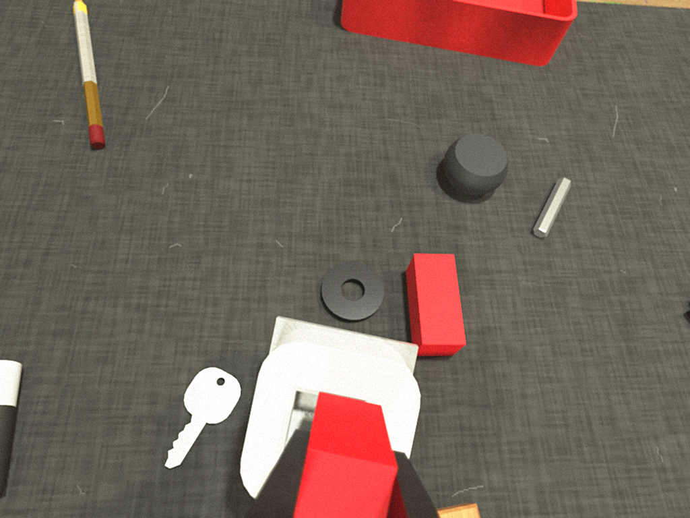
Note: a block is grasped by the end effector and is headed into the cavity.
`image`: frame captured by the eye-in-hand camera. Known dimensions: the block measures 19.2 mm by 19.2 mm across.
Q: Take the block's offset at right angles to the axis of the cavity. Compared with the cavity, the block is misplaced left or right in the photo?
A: Right
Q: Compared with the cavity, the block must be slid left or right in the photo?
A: Left
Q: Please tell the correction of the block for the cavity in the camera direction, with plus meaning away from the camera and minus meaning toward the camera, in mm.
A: +1.4 mm
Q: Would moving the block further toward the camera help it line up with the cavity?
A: No
